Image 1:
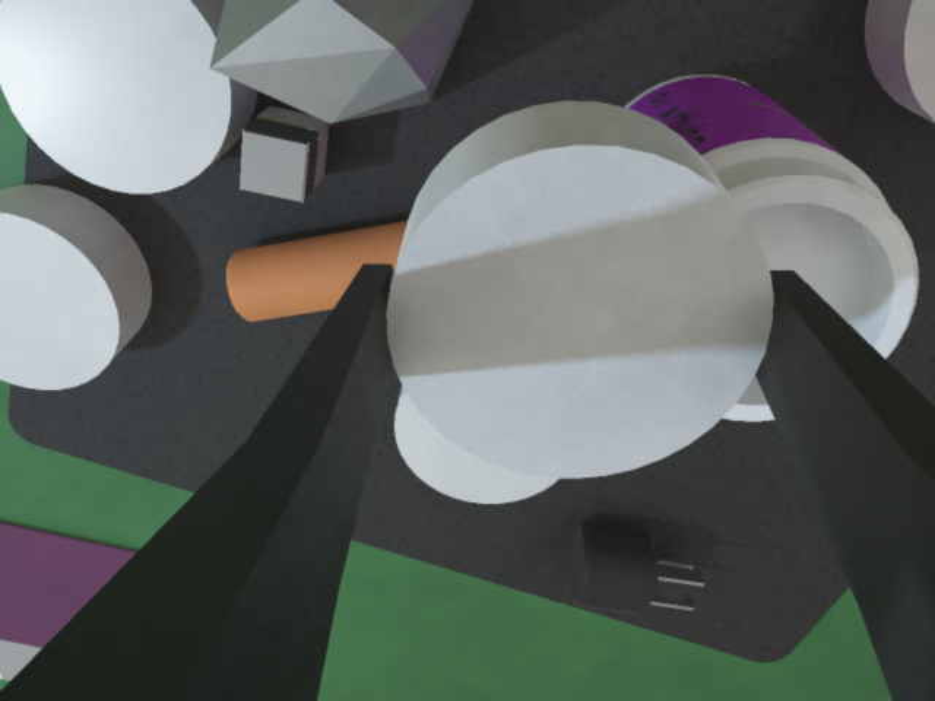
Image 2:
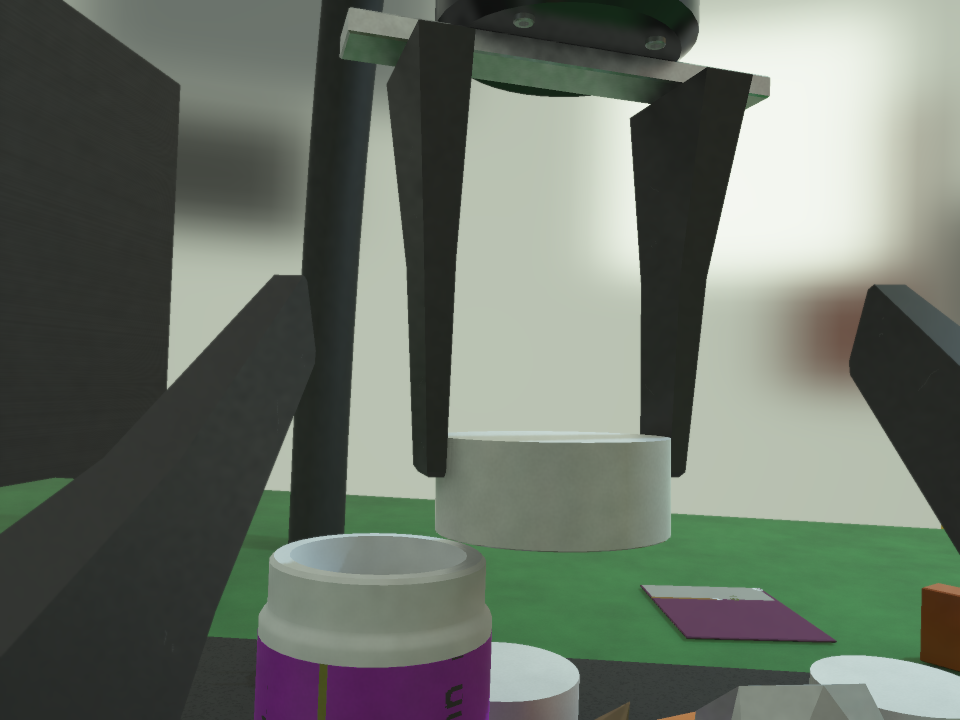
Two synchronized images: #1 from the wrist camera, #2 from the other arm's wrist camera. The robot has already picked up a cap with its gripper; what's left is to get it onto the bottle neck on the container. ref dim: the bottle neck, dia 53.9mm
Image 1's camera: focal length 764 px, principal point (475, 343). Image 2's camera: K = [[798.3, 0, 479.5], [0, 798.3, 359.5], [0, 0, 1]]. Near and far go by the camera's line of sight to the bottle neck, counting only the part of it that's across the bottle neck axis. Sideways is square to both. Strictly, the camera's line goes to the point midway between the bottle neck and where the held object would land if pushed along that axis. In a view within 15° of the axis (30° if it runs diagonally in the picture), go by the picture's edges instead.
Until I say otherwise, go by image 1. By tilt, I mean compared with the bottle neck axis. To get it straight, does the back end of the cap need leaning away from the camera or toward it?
Toward the camera
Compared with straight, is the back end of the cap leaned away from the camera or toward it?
Away from the camera
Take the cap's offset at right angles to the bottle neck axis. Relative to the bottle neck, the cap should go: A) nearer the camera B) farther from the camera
B
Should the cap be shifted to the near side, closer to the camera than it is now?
No
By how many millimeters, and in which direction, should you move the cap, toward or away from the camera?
29.2 mm away from the camera
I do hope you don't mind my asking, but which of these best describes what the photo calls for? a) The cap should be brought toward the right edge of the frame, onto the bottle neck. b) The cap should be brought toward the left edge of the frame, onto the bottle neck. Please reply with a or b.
a
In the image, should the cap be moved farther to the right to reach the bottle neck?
Yes
